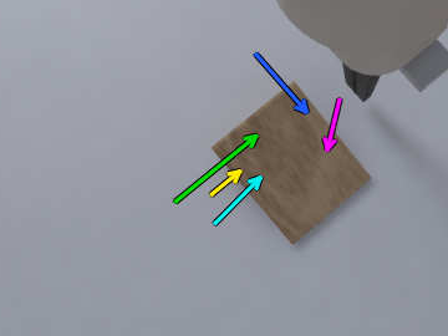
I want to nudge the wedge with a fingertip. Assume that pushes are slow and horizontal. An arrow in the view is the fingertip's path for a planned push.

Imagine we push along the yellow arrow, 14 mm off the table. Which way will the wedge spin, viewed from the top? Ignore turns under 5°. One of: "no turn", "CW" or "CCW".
no turn
